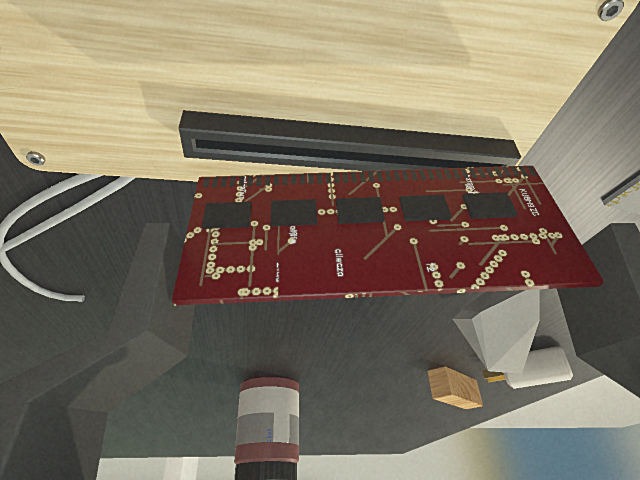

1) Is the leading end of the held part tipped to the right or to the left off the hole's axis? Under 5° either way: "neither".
neither
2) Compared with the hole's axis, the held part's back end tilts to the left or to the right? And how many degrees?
2° right
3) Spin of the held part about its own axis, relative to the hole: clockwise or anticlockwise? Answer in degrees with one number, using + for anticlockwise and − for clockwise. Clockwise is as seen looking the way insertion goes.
8
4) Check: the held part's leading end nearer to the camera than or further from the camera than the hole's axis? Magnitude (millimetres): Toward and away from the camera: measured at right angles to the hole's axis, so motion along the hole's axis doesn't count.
3.1 mm nearer
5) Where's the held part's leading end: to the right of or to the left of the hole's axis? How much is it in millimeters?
2.4 mm right
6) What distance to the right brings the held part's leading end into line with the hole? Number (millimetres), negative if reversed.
-2.4
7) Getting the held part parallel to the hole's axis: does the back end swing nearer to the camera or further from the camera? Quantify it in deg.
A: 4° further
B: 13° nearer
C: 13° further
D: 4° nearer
A
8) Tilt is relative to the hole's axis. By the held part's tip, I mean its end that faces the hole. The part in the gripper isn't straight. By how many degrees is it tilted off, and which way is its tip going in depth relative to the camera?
4°, tip away from the camera
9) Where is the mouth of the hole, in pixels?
(355, 158)
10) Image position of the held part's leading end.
(367, 173)
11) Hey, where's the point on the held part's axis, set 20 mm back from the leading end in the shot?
(380, 237)
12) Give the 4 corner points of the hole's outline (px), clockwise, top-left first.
(197, 141), (501, 166), (496, 173), (198, 150)
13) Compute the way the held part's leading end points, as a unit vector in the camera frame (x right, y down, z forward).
[-0.05, -0.77, 0.64]
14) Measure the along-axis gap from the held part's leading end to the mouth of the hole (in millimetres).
8.8
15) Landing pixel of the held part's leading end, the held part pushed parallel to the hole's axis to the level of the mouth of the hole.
(364, 147)
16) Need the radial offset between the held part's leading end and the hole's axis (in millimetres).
3.9
